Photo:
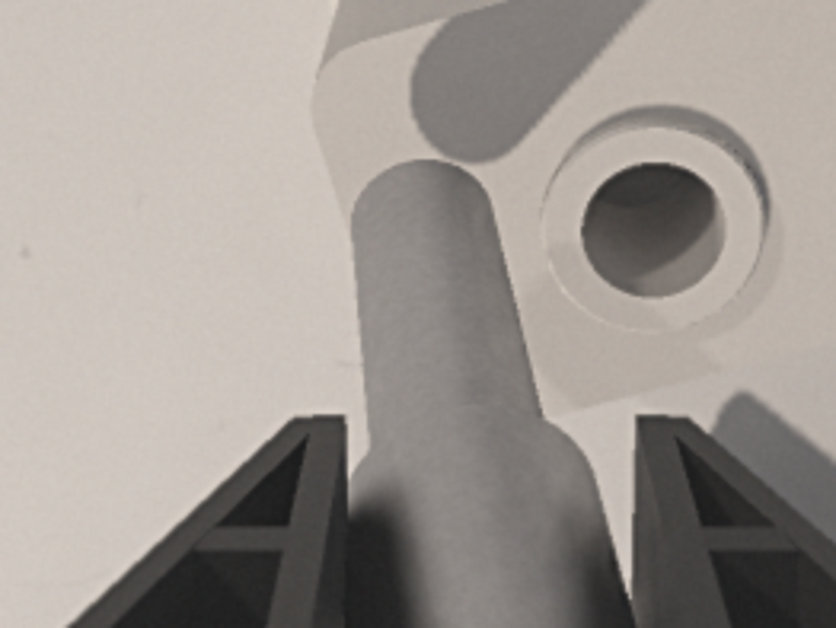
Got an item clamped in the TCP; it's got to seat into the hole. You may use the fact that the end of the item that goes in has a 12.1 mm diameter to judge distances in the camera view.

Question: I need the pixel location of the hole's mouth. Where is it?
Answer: [653, 230]
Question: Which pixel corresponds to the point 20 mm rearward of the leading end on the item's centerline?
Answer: [445, 362]
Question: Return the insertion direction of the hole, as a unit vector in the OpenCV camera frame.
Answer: [0.00, -0.21, 0.98]
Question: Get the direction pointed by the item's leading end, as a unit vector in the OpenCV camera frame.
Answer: [-0.11, -0.35, 0.93]
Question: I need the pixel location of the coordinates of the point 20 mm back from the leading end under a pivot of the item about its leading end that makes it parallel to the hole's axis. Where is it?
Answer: [415, 327]
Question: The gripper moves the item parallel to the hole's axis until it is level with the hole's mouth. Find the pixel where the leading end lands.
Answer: [424, 186]
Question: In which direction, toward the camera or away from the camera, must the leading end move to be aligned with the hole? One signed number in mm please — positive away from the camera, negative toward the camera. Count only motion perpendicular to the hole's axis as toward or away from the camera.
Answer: 6.6
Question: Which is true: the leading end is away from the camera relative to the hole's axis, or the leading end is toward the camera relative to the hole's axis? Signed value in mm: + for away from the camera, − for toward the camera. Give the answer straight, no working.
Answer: -6.6
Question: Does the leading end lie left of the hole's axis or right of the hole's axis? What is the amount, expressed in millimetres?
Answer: 19.9 mm left
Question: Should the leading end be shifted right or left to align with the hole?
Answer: right
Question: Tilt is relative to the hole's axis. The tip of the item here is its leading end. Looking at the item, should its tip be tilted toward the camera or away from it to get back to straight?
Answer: away
